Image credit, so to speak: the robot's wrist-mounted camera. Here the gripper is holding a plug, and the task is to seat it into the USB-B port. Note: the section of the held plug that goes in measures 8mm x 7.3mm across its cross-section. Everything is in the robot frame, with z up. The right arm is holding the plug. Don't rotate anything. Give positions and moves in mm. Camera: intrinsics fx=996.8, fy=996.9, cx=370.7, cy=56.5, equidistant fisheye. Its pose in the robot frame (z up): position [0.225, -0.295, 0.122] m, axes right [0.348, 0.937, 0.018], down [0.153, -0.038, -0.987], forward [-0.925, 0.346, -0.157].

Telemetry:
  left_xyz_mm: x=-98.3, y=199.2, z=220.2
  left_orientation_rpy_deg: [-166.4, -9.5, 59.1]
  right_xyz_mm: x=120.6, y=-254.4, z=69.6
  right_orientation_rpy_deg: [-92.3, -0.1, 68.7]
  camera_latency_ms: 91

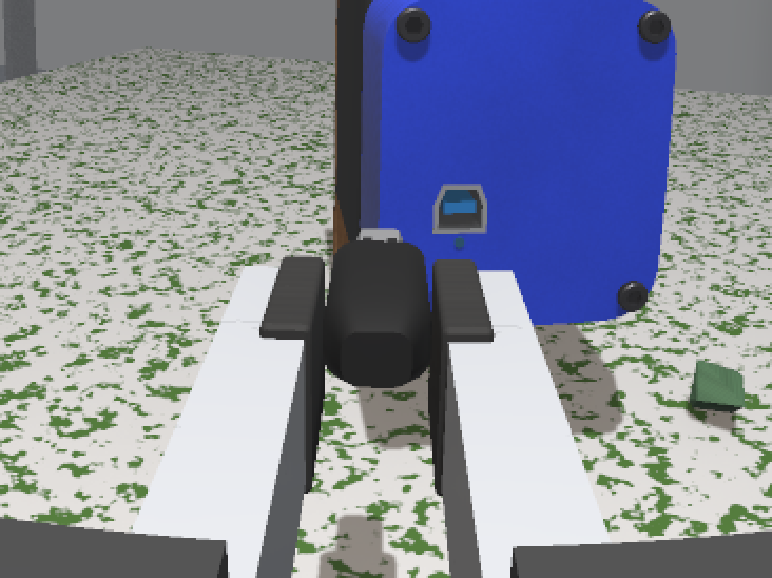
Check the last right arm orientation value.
[-92.3, -0.1, 68.7]
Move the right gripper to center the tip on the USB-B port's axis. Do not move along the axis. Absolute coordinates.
x=125.6, y=-234.4, z=63.4
